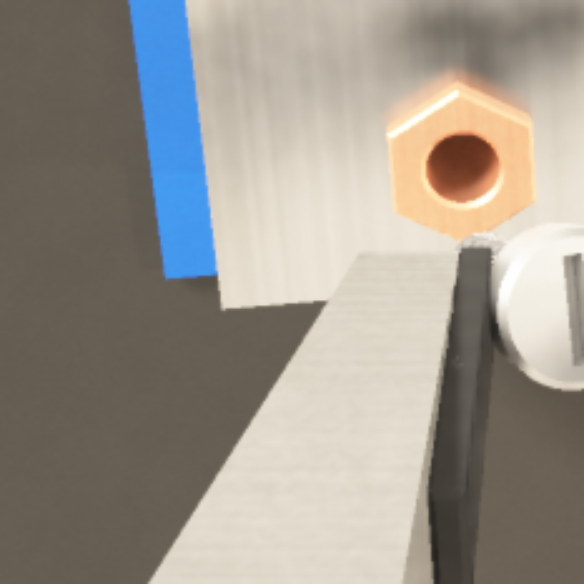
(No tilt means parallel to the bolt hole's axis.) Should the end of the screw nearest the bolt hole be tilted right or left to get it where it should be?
right
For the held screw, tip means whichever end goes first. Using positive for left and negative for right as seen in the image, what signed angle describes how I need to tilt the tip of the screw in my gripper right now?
-11.9°
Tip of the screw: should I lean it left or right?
Right.
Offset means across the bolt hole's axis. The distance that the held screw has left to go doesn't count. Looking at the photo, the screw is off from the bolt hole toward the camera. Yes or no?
No
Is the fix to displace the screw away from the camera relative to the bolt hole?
No
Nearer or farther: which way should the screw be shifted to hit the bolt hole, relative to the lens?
Nearer
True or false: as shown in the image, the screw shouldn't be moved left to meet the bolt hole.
False
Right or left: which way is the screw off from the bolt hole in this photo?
It's off to the right.
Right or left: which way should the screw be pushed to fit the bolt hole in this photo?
It should be pushed to the left.
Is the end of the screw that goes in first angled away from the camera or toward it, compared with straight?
away
